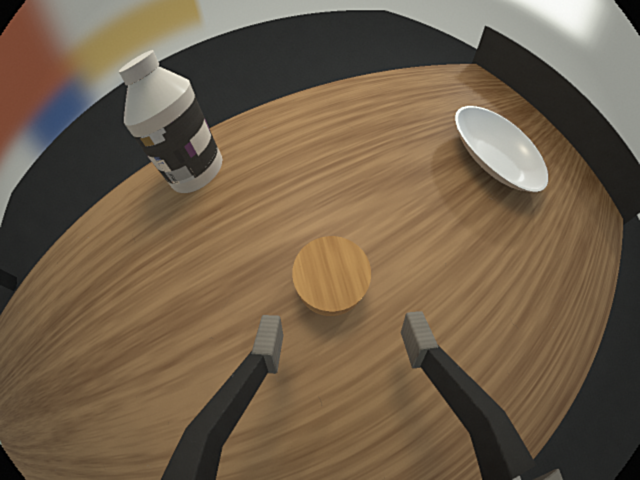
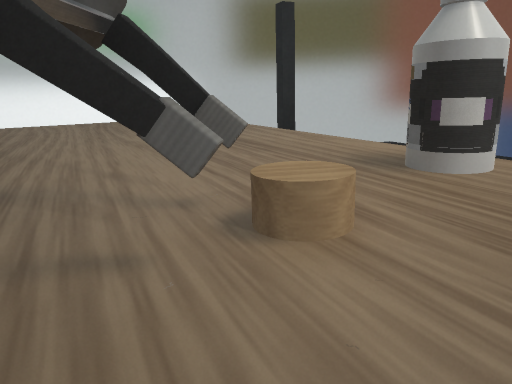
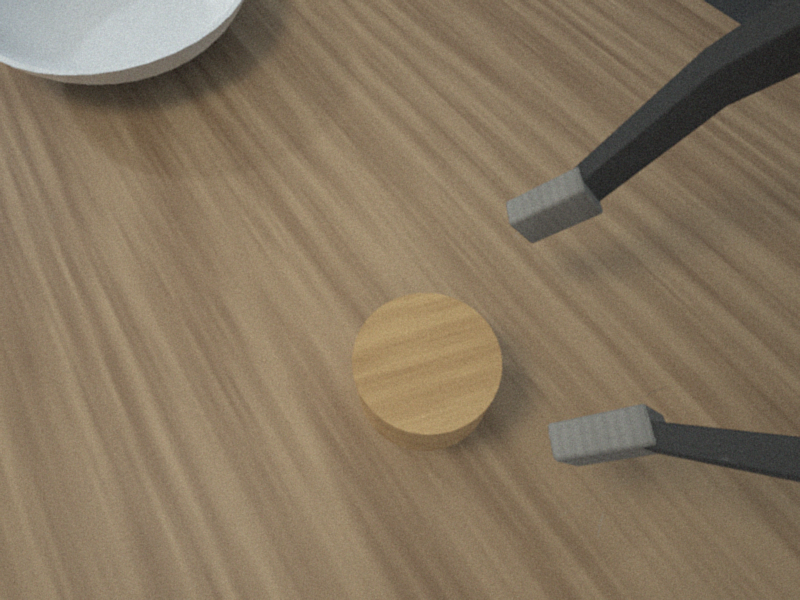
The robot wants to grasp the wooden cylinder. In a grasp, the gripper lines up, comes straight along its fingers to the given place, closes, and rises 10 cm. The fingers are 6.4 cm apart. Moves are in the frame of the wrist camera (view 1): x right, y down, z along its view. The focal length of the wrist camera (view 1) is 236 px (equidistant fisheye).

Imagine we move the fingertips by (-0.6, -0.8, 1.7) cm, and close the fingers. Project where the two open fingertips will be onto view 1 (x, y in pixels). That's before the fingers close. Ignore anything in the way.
(275, 303) and (384, 302)

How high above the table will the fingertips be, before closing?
2.7 cm

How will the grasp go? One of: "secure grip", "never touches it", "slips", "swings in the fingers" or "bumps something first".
slips

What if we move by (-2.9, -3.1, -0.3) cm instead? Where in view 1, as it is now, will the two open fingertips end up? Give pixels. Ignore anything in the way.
(225, 267) and (352, 267)

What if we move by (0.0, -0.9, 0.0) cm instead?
(281, 310) and (404, 307)

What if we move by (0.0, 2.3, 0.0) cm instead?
(284, 363) and (398, 359)
